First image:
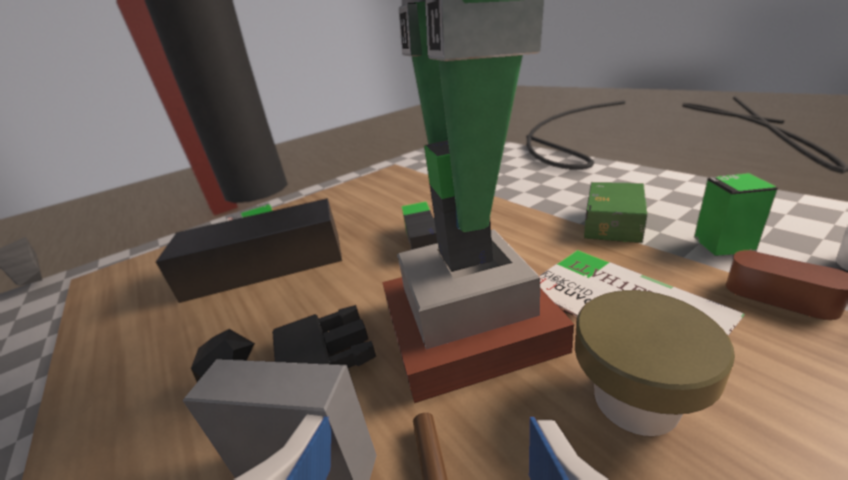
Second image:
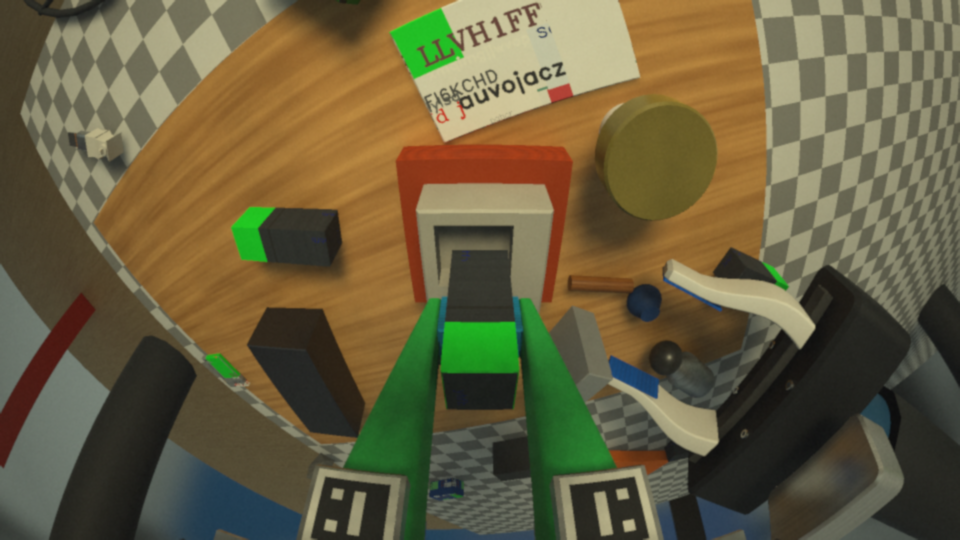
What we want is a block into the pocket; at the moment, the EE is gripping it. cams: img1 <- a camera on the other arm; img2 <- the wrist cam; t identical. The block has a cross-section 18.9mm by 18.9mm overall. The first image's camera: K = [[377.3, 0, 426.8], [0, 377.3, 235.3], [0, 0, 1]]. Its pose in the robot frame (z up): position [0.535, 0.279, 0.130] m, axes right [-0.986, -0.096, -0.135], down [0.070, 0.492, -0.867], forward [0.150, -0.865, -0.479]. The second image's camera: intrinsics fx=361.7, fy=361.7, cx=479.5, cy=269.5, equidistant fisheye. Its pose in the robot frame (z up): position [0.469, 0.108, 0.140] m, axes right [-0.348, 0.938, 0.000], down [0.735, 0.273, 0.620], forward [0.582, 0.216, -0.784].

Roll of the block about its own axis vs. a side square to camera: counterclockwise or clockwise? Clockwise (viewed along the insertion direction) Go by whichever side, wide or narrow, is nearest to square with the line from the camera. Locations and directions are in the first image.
counterclockwise
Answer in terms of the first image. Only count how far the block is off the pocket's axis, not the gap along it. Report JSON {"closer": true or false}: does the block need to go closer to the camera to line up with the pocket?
{"closer": false}
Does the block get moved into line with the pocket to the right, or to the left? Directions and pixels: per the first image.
right
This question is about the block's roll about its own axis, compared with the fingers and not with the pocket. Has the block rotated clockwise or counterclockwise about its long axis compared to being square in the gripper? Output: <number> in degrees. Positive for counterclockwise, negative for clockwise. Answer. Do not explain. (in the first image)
0.0
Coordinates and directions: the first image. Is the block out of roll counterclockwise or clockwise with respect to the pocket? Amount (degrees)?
0.0°
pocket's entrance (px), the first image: (472, 255)
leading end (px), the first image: (464, 256)
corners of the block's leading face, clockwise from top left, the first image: (439, 251), (476, 242), (491, 261), (451, 272)
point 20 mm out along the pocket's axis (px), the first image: (469, 216)
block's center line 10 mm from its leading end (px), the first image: (462, 237)
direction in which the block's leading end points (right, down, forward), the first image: [0.14, 0.87, 0.48]
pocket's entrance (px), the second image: (474, 257)
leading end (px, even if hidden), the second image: (480, 270)
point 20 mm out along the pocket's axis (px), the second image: (473, 296)
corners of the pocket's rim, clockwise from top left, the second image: (433, 225), (513, 225), (509, 286), (438, 286)
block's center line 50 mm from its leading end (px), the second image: (479, 391)
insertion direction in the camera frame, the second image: [0.00, -0.62, 0.78]
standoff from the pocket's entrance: 2 mm
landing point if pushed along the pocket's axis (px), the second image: (480, 267)
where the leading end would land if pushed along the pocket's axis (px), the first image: (465, 260)
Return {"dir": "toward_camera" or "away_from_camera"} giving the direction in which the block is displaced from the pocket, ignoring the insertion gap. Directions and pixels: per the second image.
{"dir": "away_from_camera"}
